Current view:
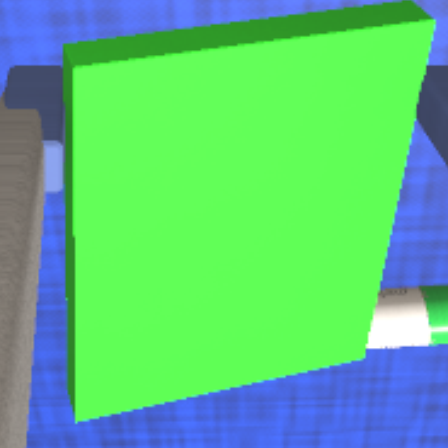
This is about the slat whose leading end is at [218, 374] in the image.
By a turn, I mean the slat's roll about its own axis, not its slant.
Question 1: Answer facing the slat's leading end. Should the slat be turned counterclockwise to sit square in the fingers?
yes

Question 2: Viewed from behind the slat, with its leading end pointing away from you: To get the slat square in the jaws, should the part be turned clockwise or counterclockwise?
clockwise

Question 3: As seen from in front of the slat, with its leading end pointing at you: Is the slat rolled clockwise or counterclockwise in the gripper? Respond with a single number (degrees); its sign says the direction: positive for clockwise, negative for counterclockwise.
14
